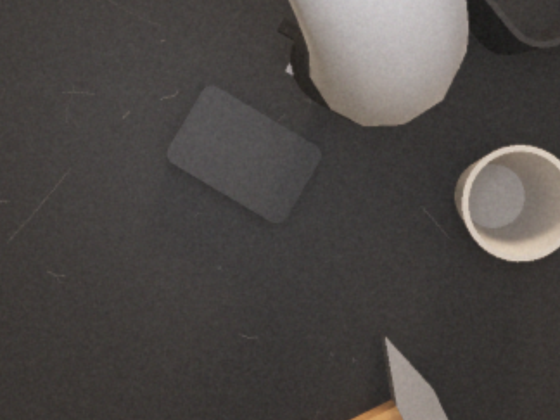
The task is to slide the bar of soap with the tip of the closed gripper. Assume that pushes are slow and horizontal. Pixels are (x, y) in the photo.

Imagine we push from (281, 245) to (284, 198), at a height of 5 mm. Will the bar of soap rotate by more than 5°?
Yes

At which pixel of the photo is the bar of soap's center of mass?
(243, 153)

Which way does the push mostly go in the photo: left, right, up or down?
up
